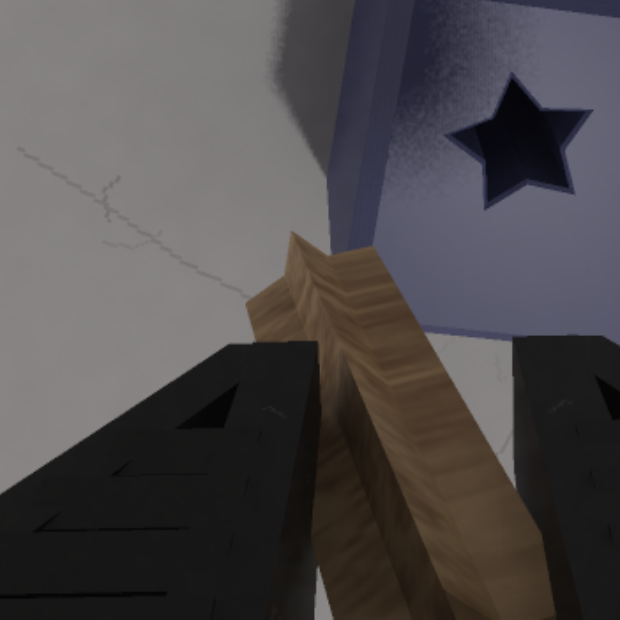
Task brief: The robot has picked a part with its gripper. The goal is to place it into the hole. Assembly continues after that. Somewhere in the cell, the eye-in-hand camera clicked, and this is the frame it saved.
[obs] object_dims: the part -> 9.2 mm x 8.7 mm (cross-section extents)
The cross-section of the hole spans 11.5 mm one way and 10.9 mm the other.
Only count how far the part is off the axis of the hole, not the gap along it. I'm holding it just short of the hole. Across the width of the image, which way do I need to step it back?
To the right.
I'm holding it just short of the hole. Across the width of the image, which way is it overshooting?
To the left.
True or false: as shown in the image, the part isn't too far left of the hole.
False
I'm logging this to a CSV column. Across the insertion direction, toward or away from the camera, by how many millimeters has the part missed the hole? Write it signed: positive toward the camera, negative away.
4
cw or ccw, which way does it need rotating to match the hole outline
cw
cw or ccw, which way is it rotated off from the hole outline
ccw
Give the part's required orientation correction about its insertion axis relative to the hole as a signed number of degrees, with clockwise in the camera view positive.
11°
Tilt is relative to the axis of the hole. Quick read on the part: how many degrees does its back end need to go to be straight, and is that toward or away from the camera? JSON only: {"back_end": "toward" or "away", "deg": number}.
{"back_end": "away", "deg": 6}
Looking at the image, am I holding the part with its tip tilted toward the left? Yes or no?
Yes
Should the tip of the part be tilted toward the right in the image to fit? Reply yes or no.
yes
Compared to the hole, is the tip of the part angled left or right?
Left.
